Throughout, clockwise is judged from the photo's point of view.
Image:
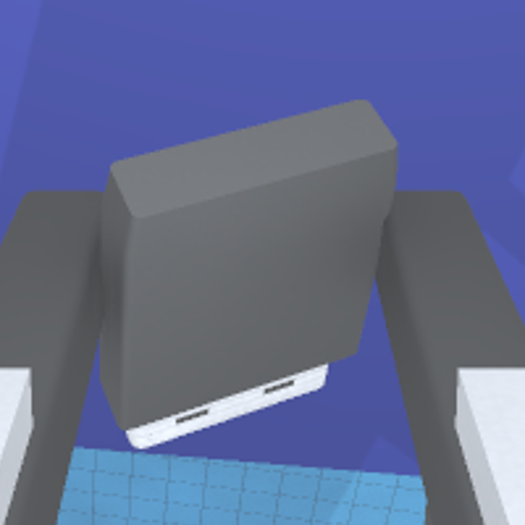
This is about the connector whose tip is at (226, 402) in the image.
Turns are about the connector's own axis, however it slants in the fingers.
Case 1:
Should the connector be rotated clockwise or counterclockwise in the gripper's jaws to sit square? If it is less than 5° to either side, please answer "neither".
clockwise
